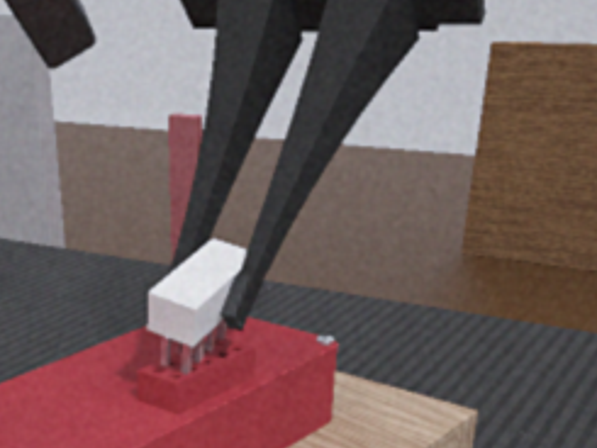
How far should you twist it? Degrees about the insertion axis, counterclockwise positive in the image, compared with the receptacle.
-11

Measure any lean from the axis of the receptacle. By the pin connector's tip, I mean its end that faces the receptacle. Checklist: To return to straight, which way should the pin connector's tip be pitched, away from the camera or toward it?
The tip should be pitched 14° toward the camera.

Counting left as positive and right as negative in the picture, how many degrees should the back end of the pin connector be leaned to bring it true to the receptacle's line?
4°
